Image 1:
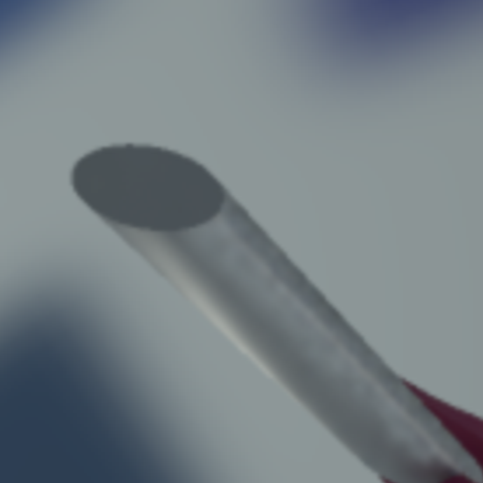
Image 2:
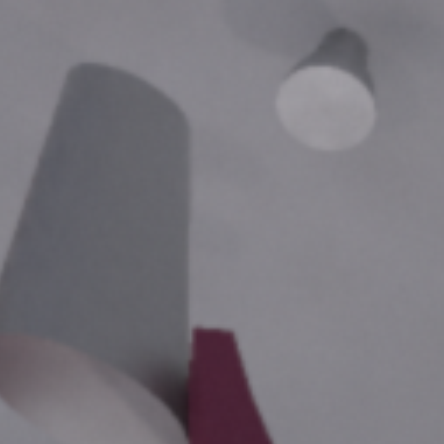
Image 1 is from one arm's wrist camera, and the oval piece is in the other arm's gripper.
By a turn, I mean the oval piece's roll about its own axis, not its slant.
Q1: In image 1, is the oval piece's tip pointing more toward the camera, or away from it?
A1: Toward

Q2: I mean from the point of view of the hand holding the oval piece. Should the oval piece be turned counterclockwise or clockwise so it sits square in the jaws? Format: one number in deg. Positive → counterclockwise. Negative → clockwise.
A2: 25

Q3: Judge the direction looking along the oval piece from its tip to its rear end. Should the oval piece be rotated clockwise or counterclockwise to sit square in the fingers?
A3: Clockwise

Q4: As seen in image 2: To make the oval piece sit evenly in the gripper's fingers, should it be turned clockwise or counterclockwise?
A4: Counterclockwise

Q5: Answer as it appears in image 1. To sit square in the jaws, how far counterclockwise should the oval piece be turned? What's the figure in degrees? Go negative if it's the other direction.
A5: -25
